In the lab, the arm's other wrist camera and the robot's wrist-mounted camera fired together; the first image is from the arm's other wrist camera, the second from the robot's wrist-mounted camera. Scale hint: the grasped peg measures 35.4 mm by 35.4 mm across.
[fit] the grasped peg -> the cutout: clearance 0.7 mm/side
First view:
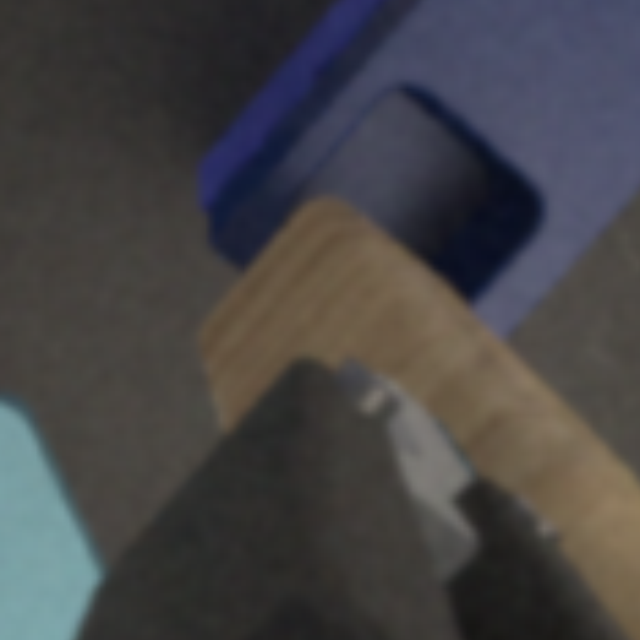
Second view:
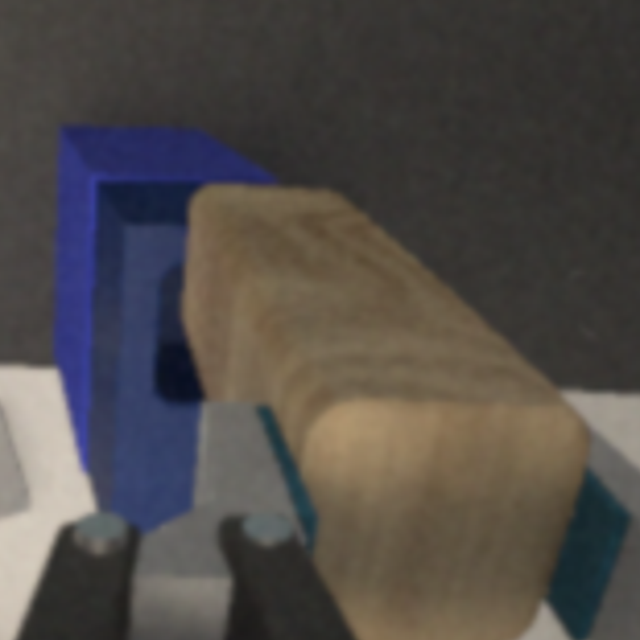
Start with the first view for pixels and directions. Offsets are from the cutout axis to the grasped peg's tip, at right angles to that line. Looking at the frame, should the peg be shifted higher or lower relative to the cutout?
Higher

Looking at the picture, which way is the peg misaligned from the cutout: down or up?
Down
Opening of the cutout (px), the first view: (415, 217)
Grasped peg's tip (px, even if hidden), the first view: (333, 326)
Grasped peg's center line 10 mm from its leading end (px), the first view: (344, 344)
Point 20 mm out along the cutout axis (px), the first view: (435, 234)
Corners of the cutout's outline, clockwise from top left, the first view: (404, 73), (556, 208), (423, 356), (269, 228)
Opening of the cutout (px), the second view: (232, 336)
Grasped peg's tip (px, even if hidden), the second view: (265, 263)
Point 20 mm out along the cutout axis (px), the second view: (255, 367)
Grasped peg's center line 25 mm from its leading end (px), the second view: (288, 299)
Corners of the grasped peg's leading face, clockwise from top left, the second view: (196, 186), (347, 195), (329, 336), (185, 331)
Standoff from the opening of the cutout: 0.0152 m
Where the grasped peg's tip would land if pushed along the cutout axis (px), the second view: (247, 245)
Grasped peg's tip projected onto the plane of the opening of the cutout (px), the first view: (324, 308)
